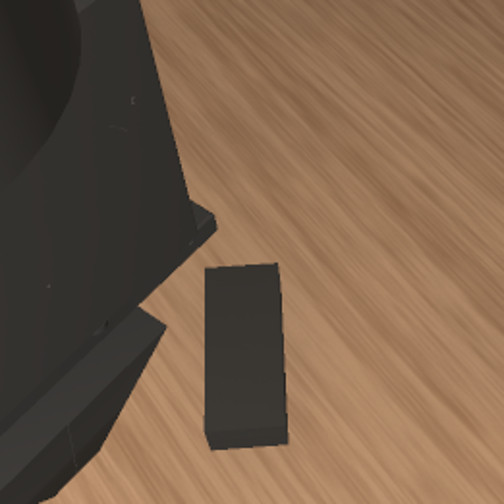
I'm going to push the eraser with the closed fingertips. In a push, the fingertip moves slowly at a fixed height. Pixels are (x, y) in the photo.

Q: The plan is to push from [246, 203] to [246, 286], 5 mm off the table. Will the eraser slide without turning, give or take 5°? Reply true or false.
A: true
